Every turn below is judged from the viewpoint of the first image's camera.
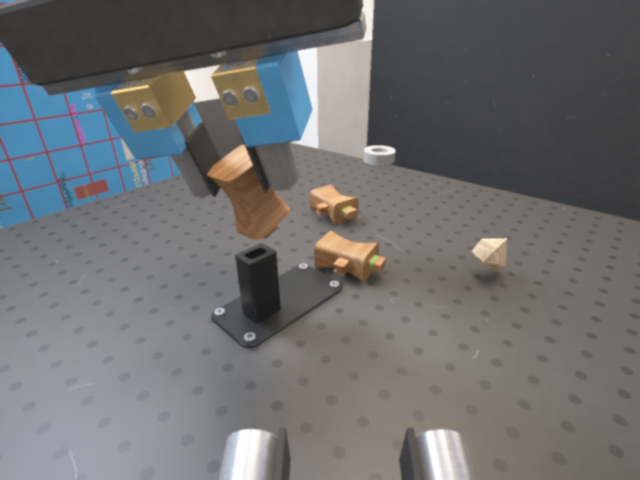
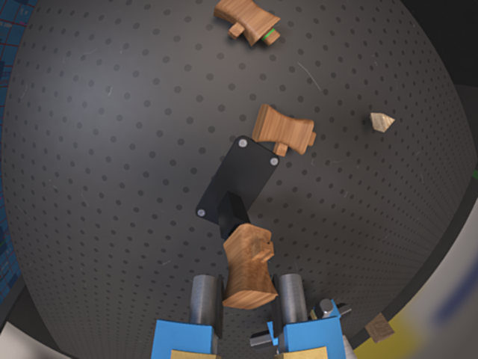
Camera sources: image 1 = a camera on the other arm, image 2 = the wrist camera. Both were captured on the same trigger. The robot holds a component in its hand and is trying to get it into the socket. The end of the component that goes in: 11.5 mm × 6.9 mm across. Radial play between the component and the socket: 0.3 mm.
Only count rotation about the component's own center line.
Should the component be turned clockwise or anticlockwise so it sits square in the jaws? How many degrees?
Anticlockwise, 28°
